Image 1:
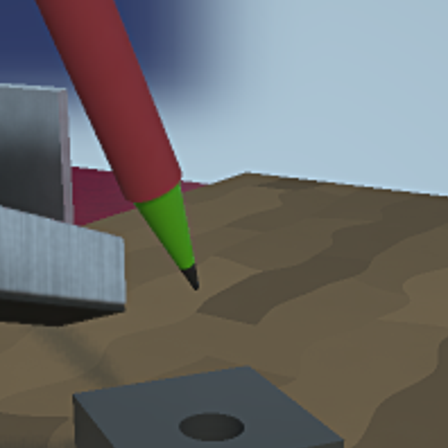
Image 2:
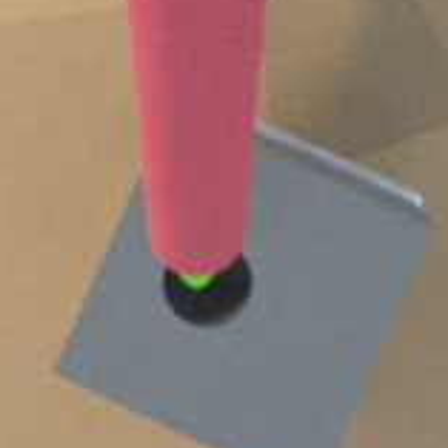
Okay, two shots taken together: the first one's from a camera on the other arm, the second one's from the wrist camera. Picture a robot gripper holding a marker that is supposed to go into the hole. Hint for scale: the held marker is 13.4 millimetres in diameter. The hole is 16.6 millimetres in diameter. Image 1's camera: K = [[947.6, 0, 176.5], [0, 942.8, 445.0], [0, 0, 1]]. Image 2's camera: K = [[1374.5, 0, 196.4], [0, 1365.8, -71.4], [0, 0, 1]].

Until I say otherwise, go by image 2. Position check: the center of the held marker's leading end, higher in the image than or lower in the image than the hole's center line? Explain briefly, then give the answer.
Leading end at (196, 287), hole at (207, 281)
Gap along the axis ≈ 37.4 mm
Pushed straight in, it lands at (211, 253)
Its miss has a component of 28.4 px up in the image
Scale that way ≈ 5.51 px/mm
Offset = 28.4 / 5.51 = 5.2 mm
Answer: higher
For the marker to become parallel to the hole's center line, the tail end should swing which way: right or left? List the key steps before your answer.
Leading end at (196, 287)
50 mm back along its center line: (196, 173)
If it were straight, that would be at (167, 356)
The difference has a component of 26.3 px right
At about 8.09 px/mm, that's 26.3 / 8.09 = 3.3 mm
Its tail end leans asin(3.3 / 50) = 4° that way, so its leading end points left
Answer: left
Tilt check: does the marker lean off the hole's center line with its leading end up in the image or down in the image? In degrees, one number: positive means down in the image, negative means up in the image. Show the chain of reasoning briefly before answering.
Leading end at (196, 287)
50 mm back along its center line: (196, 173)
If it were straight, that would be at (167, 356)
The difference has a component of 177.3 px up in the image
At about 8.21 px/mm, that's 177.3 / 8.21 = 21.6 mm
Its tail end leans asin(21.6 / 50) = 26° that way, so its leading end points down in the image
Answer: +26
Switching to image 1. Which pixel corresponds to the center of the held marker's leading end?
(196, 288)
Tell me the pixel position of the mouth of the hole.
(211, 426)
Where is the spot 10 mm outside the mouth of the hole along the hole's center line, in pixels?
(212, 390)
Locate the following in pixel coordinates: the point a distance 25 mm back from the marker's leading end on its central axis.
(157, 196)
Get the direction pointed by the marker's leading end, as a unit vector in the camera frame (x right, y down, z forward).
[0.35, 0.68, 0.65]
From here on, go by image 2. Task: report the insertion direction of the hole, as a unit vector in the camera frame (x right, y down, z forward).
[0.07, 0.09, 0.99]
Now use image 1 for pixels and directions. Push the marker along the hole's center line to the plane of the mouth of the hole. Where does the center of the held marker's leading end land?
(195, 432)
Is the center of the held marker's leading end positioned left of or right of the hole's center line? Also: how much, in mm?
4.0 mm left
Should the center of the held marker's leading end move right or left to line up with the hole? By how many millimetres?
4.0 mm right
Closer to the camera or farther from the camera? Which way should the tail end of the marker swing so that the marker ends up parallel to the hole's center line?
farther
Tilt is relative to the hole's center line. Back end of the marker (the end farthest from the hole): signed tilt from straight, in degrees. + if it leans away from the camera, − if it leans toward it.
-17°
